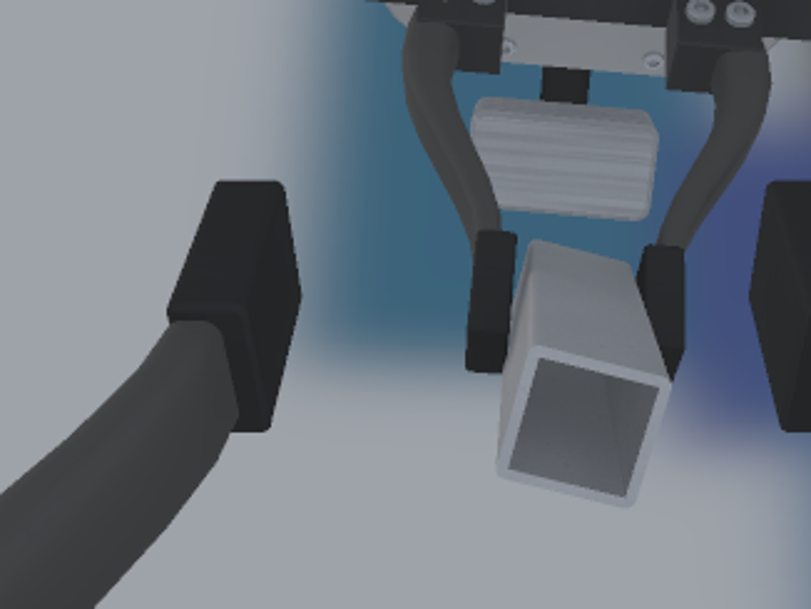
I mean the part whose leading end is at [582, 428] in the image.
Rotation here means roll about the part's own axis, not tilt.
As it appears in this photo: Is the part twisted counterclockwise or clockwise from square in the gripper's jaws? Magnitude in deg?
10 degrees clockwise
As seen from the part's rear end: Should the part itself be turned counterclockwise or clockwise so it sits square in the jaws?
Clockwise
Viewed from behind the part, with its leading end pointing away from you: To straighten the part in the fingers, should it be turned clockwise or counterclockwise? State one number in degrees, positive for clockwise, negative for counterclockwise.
10
